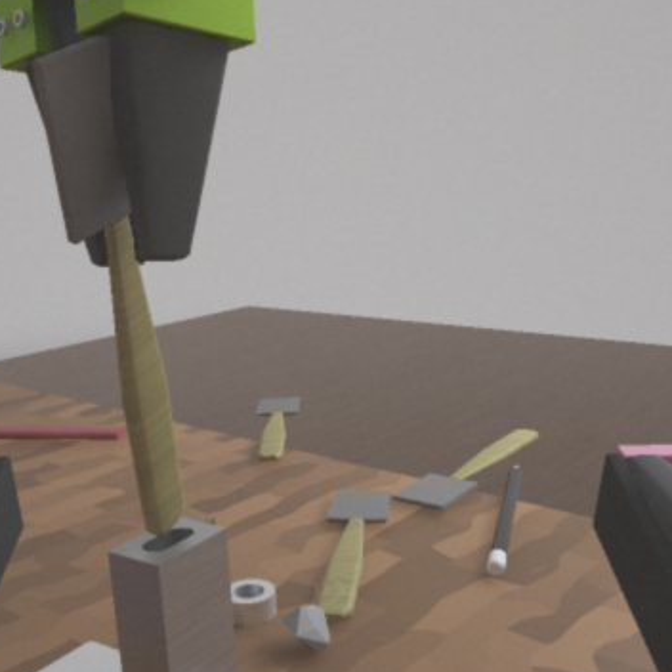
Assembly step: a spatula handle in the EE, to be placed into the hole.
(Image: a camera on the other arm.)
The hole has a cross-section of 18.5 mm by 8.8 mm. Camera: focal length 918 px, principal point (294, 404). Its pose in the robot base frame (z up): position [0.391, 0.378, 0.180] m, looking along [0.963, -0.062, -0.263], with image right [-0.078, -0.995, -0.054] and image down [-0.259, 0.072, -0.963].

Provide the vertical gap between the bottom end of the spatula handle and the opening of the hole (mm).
1.8
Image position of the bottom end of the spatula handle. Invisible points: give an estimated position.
(167, 526)
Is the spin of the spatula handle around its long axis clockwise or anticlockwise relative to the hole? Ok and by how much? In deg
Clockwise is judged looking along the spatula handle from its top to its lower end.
3° anticlockwise
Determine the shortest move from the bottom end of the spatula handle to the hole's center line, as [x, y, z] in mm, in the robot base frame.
[-5.6, -0.5, 0.0]
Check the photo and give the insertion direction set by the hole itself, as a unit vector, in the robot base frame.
[0.00, 0.00, -1.00]
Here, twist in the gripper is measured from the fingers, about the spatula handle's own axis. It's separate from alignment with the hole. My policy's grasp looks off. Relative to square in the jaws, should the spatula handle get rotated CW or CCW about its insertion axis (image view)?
CW
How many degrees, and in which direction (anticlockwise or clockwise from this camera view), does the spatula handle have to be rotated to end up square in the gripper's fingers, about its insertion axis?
8°, clockwise
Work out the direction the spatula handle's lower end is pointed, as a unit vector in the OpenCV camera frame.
[0.04, 0.81, 0.59]
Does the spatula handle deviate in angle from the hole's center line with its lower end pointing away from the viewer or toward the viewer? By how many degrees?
21° away
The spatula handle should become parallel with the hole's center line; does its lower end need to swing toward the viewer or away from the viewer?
Toward
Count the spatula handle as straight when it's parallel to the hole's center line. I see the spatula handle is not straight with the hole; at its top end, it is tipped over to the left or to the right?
It is tipped to the left.
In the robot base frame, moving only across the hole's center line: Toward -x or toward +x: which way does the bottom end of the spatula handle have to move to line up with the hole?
-x
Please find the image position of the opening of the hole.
(168, 539)
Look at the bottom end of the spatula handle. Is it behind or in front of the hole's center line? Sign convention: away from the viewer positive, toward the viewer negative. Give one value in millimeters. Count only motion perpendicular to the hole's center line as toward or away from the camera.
+5.7
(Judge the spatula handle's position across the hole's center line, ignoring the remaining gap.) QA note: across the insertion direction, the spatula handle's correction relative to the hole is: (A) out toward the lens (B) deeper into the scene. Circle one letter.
A
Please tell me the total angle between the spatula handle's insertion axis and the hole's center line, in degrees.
21
